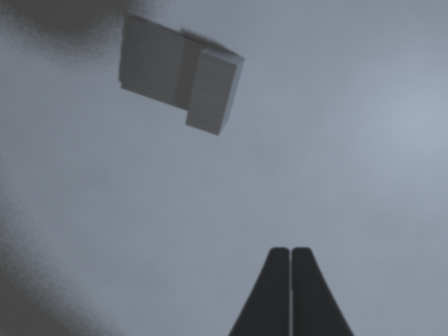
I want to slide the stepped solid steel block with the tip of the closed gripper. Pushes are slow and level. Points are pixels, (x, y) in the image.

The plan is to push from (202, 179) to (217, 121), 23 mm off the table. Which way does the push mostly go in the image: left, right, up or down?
up

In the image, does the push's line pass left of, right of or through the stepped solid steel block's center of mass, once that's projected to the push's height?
Right of it

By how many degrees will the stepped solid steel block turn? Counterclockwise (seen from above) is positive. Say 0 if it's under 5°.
13
